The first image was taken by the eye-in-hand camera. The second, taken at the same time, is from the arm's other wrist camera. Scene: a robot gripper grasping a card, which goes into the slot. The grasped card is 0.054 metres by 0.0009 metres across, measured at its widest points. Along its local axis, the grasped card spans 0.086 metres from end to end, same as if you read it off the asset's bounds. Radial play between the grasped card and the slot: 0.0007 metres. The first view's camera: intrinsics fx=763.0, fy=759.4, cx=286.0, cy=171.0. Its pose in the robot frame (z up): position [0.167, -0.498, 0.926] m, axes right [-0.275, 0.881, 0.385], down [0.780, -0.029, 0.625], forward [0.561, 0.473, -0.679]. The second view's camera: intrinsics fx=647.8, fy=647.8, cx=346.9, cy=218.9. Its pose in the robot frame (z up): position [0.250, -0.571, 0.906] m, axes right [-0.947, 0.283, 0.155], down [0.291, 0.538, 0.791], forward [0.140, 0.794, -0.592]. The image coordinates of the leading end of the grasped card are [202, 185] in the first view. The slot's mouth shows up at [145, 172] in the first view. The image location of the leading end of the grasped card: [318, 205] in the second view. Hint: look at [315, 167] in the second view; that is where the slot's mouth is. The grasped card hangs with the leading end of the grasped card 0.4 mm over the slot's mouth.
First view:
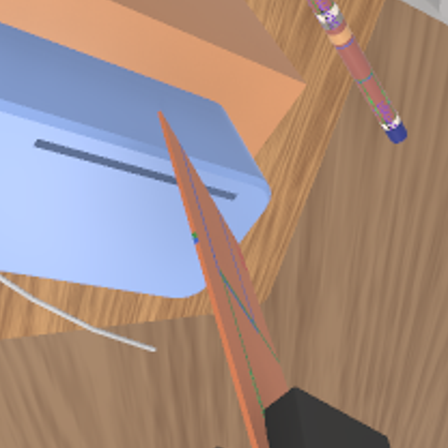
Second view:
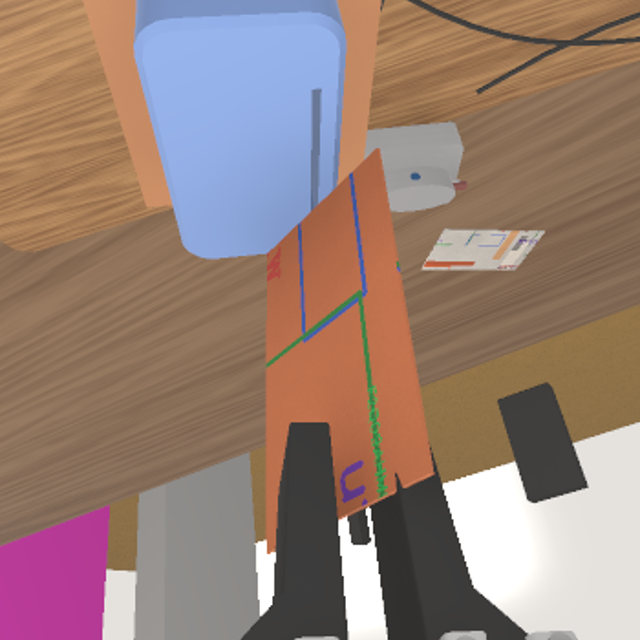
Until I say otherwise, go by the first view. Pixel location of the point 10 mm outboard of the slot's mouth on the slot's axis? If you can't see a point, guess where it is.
[156, 199]
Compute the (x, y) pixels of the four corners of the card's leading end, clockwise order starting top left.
[159, 116], [163, 114], [237, 241], [234, 243]
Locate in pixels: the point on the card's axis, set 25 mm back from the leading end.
[225, 259]
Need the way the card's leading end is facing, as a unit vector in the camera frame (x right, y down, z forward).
[-0.29, -0.66, 0.69]
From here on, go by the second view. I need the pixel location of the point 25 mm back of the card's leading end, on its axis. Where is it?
[323, 275]
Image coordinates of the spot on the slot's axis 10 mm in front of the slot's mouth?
[319, 196]
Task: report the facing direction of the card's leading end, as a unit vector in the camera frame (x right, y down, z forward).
[-0.08, -0.75, 0.65]
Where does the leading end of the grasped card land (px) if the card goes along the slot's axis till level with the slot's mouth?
[318, 204]
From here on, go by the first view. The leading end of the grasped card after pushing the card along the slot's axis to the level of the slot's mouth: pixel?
[201, 184]
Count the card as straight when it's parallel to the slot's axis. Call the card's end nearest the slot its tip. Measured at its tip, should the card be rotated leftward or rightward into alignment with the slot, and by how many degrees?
Leftward, 6°
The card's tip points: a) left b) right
b
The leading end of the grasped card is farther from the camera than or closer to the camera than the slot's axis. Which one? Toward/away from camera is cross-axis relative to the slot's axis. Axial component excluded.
Farther
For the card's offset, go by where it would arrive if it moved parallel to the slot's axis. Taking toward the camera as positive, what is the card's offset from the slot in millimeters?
-11.3 mm
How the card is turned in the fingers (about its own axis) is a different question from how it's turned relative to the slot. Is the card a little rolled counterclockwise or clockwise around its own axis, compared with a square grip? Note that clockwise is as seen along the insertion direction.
Clockwise
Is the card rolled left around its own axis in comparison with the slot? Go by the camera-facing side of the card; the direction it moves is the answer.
No
